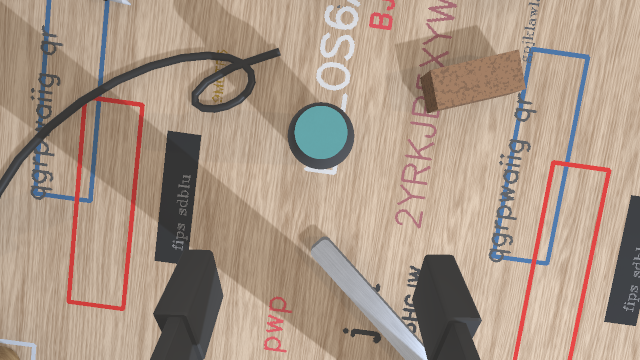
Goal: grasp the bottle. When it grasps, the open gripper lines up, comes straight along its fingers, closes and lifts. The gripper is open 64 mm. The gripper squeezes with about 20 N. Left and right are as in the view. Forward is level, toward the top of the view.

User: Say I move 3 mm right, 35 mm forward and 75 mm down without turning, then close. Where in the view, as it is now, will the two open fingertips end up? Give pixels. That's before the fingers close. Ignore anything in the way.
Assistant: [267, 161] and [383, 164]

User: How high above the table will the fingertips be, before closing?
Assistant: 95 mm

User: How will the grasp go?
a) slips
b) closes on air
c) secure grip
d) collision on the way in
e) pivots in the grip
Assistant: a

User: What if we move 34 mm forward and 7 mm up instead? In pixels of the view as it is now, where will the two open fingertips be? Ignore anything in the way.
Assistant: [209, 170] and [428, 175]

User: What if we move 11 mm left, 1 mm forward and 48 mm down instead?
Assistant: [226, 234] and [362, 237]

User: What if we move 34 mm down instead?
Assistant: [244, 244] and [393, 247]

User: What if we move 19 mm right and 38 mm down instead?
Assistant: [289, 242] and [434, 245]
